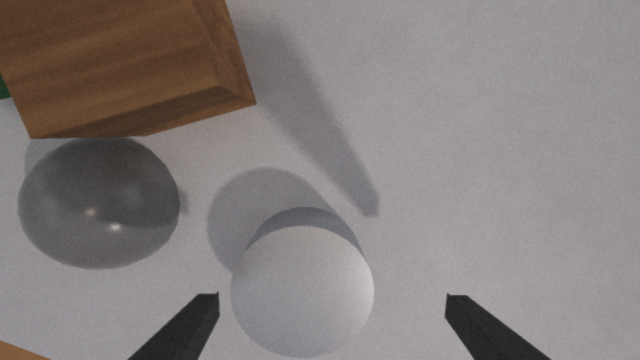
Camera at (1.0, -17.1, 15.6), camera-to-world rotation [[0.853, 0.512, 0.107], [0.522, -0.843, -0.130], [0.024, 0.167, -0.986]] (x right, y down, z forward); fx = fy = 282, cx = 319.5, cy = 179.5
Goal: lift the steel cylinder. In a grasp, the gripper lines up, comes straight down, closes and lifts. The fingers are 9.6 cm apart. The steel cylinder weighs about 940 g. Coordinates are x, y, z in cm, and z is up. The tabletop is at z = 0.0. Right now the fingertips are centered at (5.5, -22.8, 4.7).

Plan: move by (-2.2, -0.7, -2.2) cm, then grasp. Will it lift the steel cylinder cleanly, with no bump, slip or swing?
Yes
